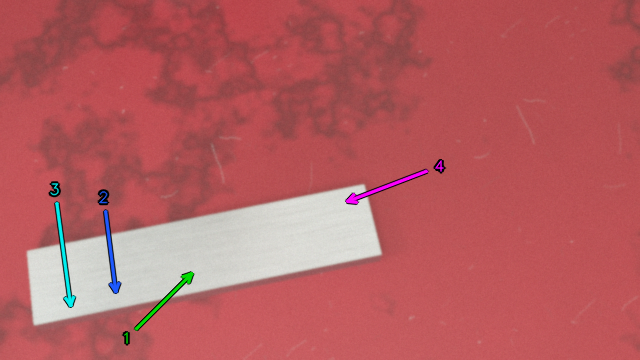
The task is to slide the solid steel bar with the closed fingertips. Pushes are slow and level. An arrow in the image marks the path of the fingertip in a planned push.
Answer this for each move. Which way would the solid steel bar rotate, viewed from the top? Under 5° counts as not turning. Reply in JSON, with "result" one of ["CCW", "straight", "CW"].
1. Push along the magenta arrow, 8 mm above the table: {"result": "straight"}
